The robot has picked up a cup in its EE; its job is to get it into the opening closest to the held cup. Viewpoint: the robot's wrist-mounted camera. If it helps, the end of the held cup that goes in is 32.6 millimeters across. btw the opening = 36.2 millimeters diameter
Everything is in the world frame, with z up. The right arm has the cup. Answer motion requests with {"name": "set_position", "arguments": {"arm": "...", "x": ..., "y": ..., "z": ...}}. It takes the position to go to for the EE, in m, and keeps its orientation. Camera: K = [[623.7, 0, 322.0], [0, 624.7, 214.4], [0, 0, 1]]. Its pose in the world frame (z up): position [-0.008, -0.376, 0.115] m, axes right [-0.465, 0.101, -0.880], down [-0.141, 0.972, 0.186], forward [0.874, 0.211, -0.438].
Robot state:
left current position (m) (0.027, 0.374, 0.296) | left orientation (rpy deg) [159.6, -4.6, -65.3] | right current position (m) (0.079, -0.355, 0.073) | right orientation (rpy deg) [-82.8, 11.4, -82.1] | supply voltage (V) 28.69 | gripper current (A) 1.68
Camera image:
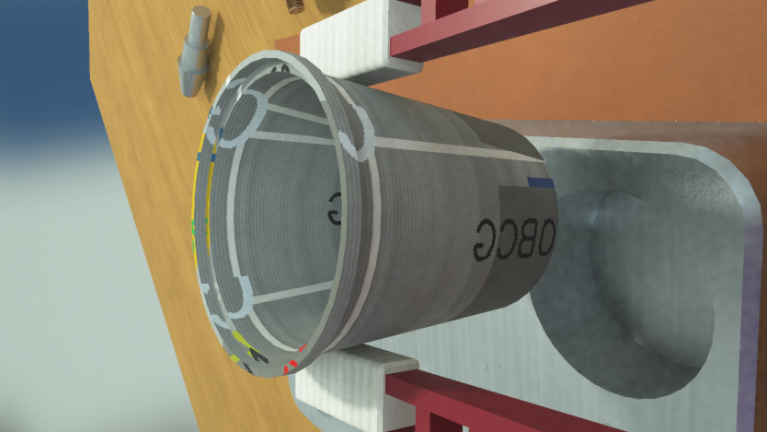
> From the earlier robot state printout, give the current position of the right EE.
(0.079, -0.355, 0.073)

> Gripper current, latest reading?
1.68 A

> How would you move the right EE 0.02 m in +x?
{"name": "set_position", "arguments": {"arm": "right", "x": 0.099, "y": -0.355, "z": 0.073}}

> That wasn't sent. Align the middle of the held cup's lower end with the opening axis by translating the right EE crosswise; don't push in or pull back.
{"name": "set_position", "arguments": {"arm": "right", "x": 0.064, "y": -0.341, "z": 0.073}}
